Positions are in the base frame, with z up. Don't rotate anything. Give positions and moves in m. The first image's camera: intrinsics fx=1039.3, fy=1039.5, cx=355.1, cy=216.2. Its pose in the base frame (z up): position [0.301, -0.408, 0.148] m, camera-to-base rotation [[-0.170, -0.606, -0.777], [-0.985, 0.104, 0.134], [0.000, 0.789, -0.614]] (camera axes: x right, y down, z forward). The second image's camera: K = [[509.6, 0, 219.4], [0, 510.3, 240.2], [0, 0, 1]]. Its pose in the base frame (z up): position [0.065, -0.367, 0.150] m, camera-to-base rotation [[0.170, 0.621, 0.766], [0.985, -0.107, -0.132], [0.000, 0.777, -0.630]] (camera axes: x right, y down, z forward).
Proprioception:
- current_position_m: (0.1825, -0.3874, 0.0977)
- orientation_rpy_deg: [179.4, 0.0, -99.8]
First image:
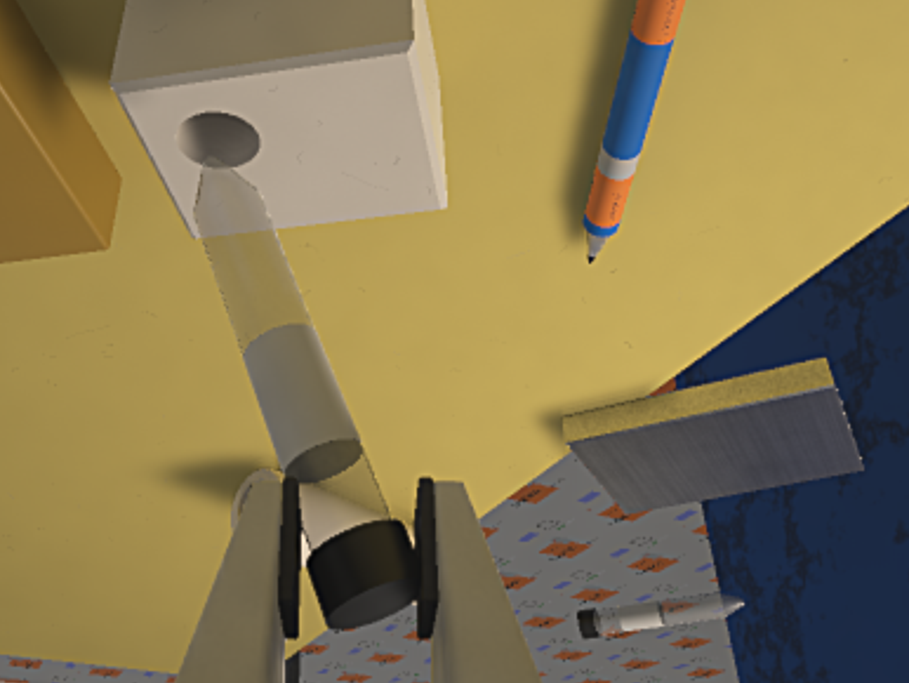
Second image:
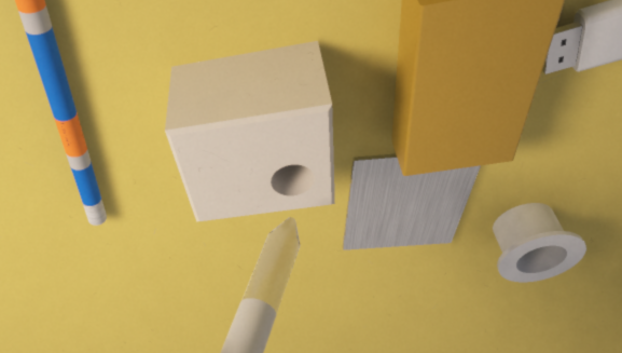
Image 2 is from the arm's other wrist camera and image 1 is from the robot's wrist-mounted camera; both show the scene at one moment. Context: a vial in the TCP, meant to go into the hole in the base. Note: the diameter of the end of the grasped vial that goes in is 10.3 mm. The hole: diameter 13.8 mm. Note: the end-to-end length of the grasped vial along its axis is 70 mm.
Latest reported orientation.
[179.4, 0.0, -99.8]

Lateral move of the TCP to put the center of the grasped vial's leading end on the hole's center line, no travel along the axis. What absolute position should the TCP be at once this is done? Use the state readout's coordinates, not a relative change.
(0.1758, -0.3858, 0.0977)
